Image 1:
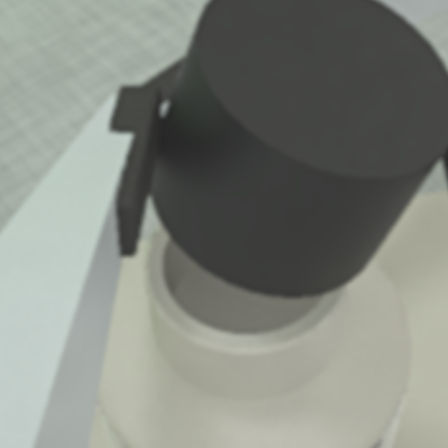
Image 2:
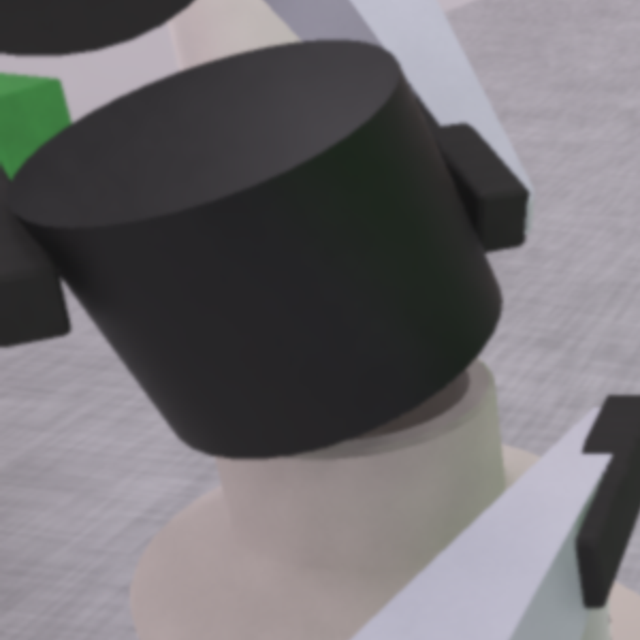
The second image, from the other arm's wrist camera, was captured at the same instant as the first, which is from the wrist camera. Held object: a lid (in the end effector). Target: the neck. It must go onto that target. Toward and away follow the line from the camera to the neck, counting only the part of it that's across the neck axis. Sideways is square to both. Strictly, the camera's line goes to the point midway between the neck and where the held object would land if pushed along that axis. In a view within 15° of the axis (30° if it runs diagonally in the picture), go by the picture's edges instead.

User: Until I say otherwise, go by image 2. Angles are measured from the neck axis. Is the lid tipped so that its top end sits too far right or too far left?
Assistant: left
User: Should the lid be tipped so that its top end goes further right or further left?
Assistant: right
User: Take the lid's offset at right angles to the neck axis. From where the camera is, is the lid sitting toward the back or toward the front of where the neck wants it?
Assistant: front
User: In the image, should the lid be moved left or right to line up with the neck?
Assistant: Right
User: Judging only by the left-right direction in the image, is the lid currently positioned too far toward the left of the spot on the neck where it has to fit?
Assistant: Yes
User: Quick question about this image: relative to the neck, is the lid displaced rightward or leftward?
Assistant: It's displaced leftward.
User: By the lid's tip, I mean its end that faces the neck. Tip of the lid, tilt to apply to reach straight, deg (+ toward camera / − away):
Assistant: 6°
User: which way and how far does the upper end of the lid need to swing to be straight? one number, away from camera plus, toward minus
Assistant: +6°
